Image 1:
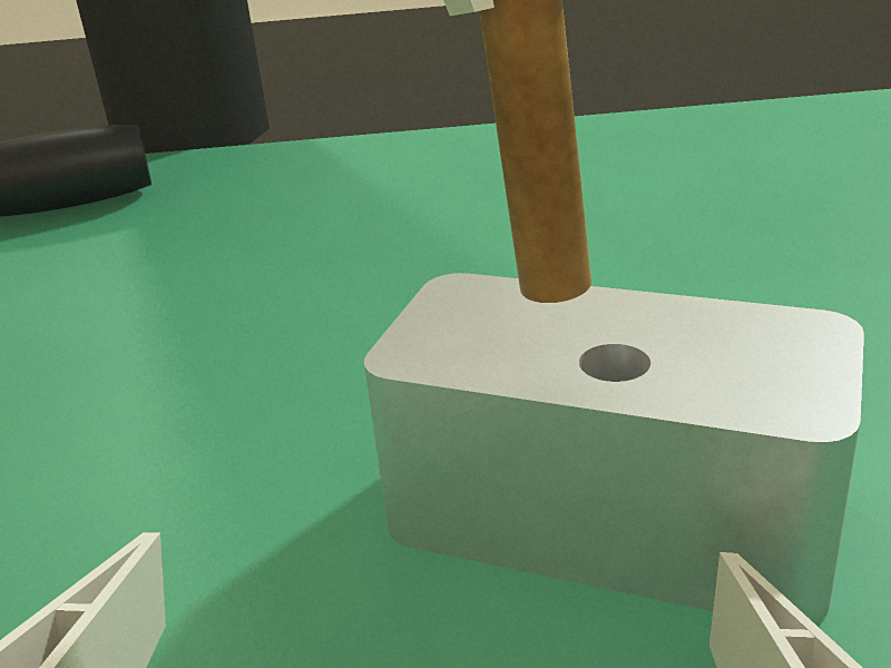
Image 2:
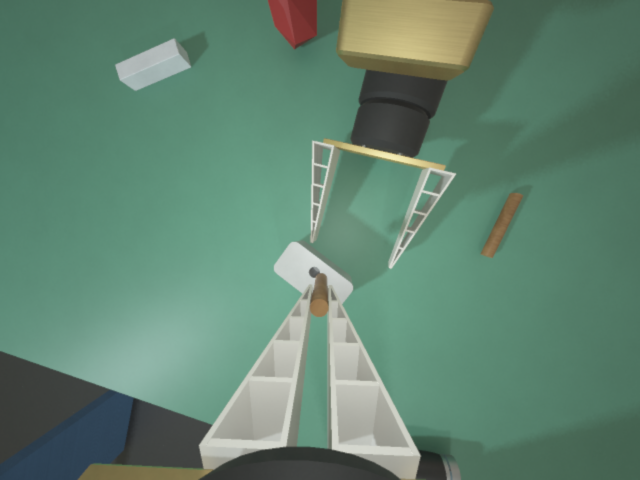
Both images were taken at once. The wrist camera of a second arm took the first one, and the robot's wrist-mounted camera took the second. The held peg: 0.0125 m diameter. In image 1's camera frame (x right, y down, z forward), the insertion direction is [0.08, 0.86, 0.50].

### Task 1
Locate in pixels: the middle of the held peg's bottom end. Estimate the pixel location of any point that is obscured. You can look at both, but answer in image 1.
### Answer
(555, 285)
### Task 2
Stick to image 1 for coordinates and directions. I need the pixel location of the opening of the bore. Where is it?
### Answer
(614, 362)
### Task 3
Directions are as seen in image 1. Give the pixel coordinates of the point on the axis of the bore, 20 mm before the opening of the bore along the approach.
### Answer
(615, 263)
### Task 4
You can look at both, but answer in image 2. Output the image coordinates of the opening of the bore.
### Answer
(314, 272)
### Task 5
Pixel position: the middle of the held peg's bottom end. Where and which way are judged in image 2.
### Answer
(321, 278)
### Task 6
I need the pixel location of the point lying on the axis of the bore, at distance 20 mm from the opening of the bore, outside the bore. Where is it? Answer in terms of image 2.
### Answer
(311, 276)
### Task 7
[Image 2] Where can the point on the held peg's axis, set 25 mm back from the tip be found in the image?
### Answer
(320, 285)
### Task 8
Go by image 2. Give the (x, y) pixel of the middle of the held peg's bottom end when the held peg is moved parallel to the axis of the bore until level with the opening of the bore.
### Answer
(323, 275)
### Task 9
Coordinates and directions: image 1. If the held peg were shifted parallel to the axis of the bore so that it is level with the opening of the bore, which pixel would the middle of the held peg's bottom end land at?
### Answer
(557, 364)
